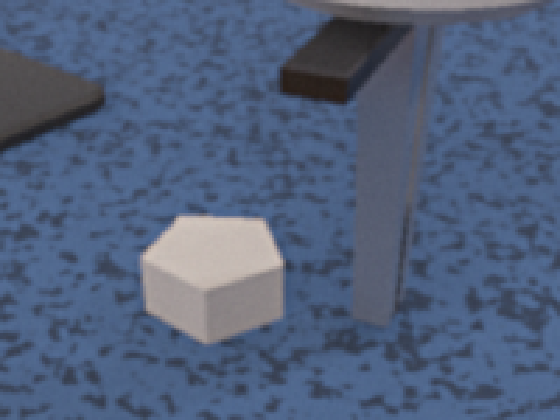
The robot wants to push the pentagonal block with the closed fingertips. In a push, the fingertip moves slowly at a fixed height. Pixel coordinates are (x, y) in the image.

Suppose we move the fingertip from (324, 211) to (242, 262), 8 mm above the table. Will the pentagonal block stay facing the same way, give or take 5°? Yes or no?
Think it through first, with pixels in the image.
In the image, it goes mostly left.
The center of mass is at (215, 275).
The push's line passes through the center of mass.
Pushing left, through the center of mass, slides it with almost no turn.
Answer: Yes
